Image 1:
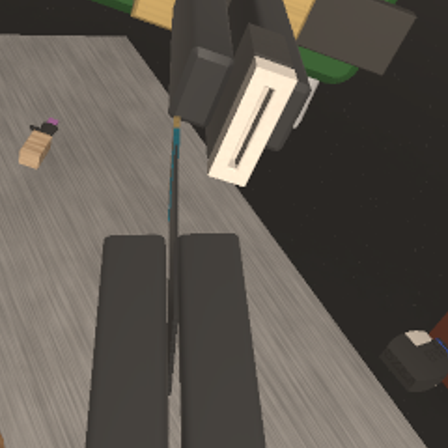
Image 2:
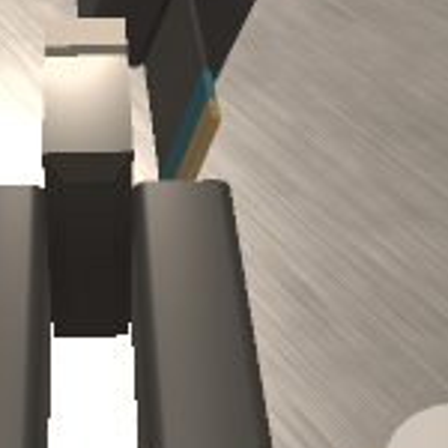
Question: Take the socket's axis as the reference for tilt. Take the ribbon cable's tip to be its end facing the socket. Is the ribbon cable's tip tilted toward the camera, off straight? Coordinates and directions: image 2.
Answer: Yes.
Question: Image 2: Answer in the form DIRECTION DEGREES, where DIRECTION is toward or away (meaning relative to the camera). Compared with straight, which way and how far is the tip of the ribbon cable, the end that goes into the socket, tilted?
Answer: toward 2
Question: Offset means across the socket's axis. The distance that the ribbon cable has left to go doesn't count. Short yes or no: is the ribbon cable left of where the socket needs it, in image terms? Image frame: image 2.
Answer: No
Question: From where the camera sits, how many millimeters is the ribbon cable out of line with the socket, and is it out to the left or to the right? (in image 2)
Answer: 11.5 mm, to the right
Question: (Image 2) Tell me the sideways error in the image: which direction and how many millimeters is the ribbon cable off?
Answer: Right, 11.5 mm
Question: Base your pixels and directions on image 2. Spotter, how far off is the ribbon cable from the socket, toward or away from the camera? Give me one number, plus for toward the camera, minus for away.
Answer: -11.0 mm
